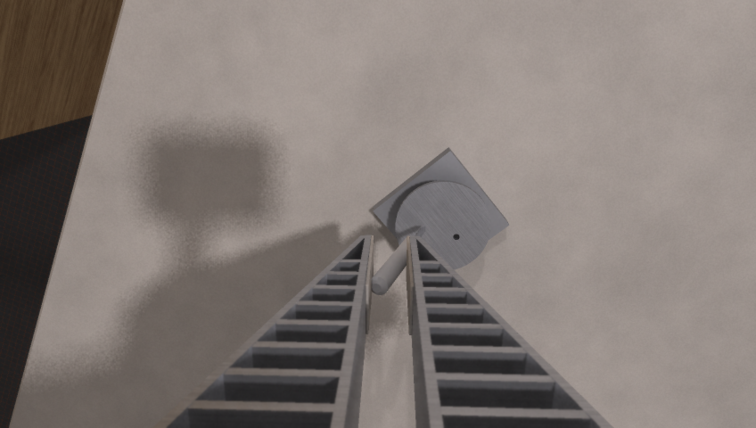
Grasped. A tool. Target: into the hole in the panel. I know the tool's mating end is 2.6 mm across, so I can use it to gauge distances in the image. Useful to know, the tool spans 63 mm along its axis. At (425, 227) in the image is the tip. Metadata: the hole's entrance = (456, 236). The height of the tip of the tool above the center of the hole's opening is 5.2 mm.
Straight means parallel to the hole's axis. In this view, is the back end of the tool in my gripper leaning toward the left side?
Yes
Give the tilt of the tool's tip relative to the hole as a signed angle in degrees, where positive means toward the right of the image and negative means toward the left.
+17°
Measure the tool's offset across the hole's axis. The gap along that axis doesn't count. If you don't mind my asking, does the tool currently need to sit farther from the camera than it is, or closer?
farther
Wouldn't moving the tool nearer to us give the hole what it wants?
No
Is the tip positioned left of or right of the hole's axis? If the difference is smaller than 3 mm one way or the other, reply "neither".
left
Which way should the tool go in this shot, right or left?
It should go right.
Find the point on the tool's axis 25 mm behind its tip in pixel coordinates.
(408, 247)
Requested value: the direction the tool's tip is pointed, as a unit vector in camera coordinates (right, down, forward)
[0.34, -0.31, 0.89]
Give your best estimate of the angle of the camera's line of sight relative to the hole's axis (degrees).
22°
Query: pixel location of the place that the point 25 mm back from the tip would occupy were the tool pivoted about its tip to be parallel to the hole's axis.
(427, 248)
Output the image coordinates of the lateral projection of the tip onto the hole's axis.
(457, 241)
